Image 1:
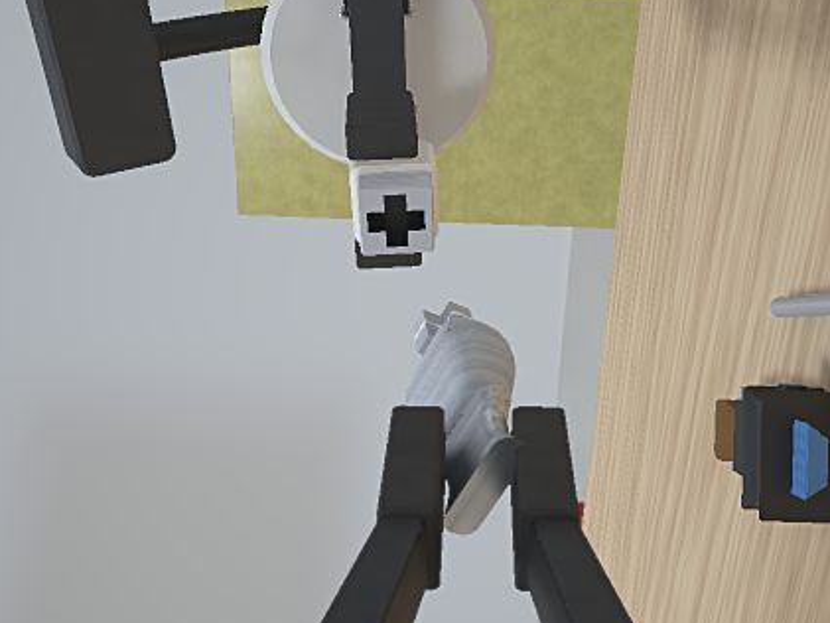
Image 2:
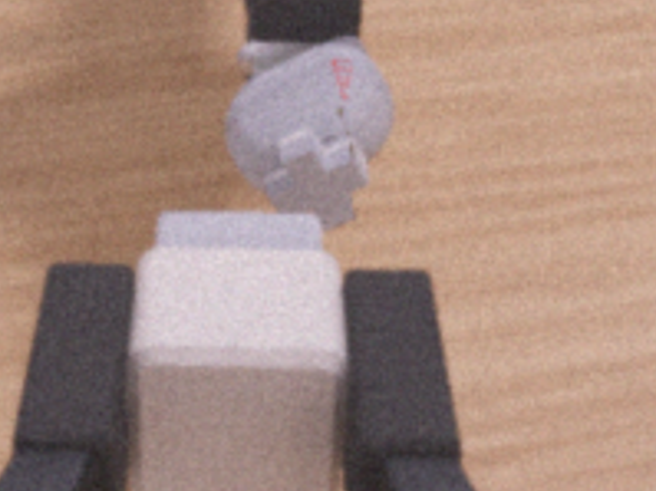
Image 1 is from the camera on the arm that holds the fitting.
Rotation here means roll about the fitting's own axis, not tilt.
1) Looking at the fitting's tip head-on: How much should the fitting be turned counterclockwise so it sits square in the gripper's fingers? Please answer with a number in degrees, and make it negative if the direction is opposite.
-29
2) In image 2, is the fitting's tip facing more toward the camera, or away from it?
Toward
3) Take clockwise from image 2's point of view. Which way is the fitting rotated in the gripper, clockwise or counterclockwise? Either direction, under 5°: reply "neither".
Counterclockwise
